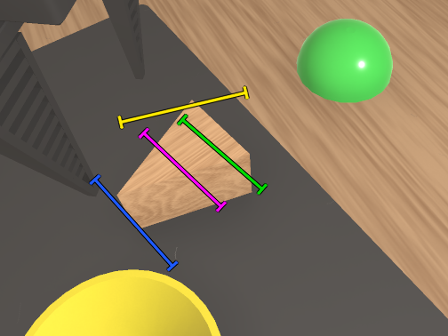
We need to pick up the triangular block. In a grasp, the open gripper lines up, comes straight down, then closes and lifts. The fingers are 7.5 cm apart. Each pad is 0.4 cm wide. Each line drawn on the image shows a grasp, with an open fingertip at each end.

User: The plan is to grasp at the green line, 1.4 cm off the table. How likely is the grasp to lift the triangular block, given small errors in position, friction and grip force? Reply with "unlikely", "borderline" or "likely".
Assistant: likely
